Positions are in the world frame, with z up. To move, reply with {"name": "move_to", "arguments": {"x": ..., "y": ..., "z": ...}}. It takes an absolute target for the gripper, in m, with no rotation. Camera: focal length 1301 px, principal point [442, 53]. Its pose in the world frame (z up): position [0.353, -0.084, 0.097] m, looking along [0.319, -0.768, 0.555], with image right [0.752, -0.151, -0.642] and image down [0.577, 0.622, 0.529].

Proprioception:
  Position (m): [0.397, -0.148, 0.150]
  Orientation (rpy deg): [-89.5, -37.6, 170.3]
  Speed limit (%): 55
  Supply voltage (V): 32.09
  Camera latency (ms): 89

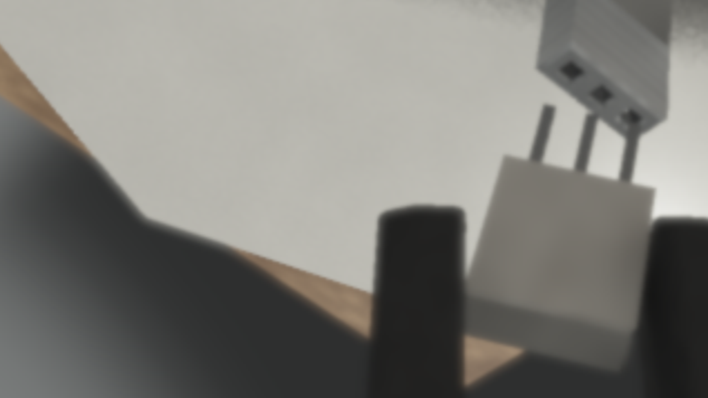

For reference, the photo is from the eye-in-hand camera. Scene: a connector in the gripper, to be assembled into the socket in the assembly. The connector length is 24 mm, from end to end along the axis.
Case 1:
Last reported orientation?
[-89.5, -37.6, 170.3]
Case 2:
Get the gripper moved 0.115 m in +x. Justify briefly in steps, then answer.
Now at [0.397, -0.148, 0.150]
Move by [0.115, 0.000, 0.000]
x: 0.397 + 0.115 = 0.512
y: -0.148 + 0.000 = -0.148
z: 0.150 + 0.000 = 0.150
Answer: {"name": "move_to", "arguments": {"x": 0.512, "y": -0.148, "z": 0.150}}
